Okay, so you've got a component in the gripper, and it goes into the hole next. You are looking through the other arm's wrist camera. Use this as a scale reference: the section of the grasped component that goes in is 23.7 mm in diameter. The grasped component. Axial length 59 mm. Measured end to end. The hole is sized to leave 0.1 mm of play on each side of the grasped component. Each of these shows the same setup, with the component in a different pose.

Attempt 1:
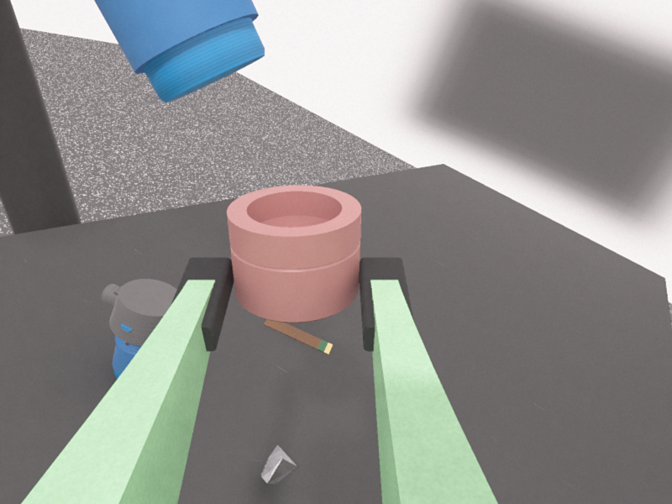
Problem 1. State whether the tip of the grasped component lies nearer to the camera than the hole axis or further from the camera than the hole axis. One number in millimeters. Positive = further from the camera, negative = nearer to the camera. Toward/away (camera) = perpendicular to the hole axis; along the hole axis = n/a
-6.7
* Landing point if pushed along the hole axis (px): [230, 222]

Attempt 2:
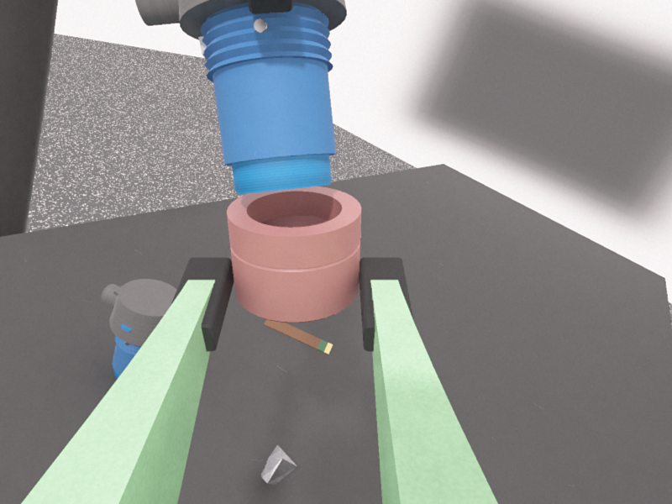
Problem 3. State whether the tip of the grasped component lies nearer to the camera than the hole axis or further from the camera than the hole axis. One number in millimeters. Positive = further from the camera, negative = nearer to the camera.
-0.6
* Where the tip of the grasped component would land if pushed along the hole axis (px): [285, 208]

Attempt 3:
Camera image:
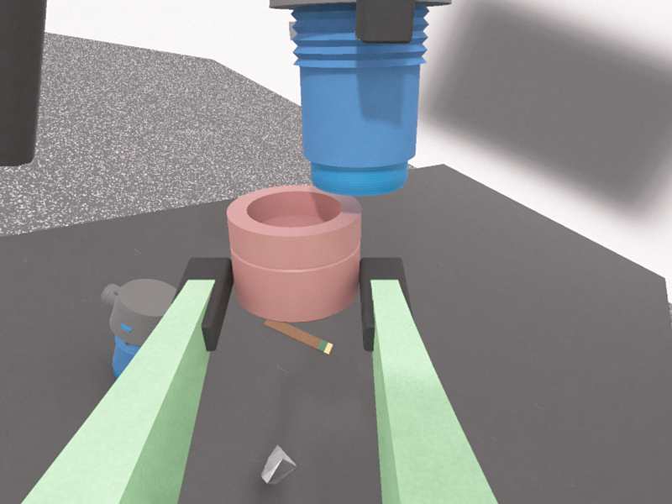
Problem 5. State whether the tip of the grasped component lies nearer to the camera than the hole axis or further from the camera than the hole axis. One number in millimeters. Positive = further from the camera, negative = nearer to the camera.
+0.8
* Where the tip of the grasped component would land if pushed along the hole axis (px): [358, 206]

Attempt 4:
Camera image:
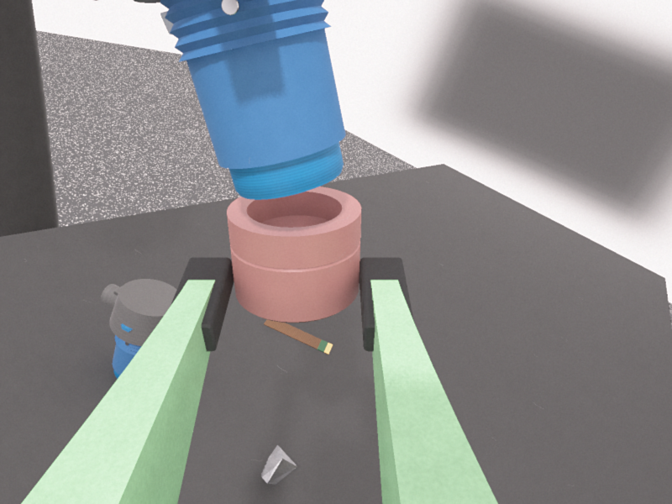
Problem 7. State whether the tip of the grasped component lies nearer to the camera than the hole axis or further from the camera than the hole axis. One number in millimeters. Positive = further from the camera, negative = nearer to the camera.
-13.9
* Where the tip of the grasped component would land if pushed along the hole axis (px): [292, 230]

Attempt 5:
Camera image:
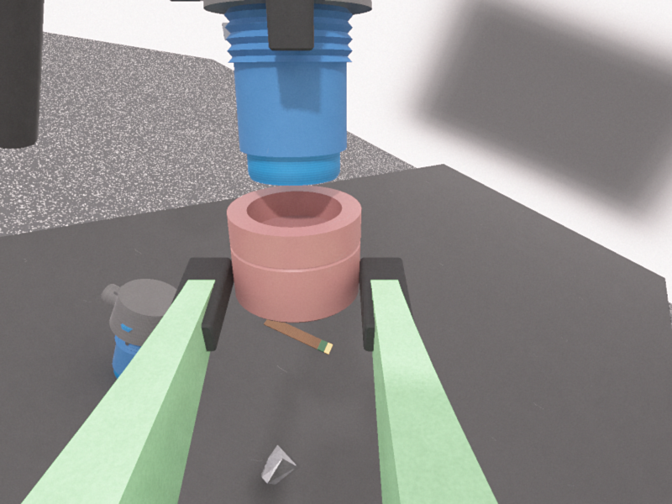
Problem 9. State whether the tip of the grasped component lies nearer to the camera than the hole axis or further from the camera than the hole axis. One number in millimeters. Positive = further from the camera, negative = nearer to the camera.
+7.5
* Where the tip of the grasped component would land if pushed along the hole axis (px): [295, 196]

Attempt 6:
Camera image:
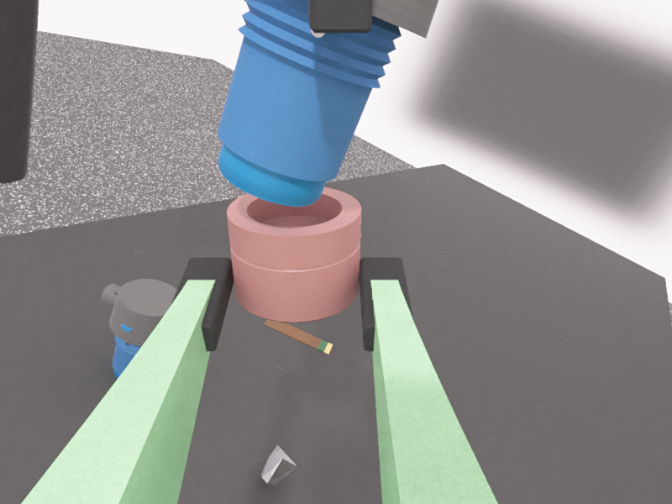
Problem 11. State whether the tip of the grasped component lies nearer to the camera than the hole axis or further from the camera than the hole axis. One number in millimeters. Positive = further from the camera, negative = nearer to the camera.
-9.8
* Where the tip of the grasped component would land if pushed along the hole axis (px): [272, 224]

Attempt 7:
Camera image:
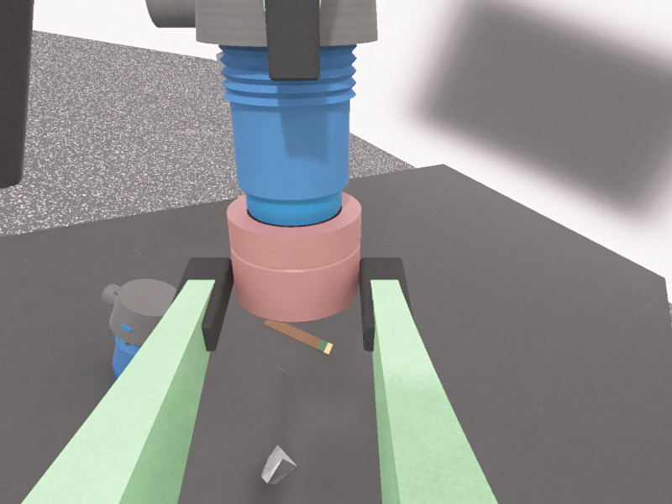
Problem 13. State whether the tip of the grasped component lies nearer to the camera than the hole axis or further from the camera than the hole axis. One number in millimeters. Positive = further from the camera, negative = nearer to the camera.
0.0
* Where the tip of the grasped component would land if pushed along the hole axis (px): [294, 207]

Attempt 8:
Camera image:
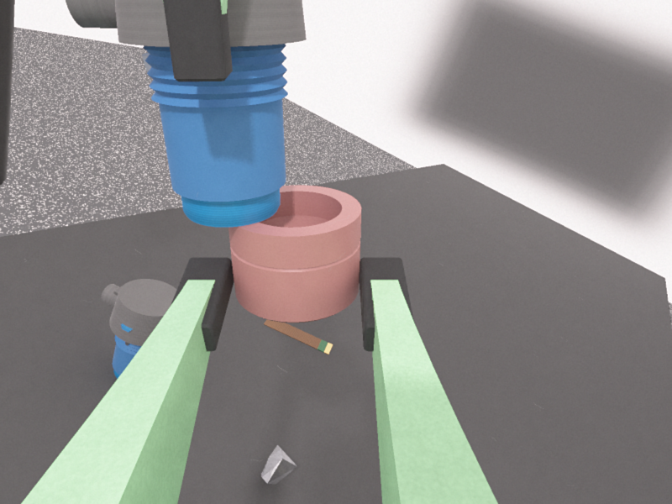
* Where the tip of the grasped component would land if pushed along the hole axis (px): [233, 209]
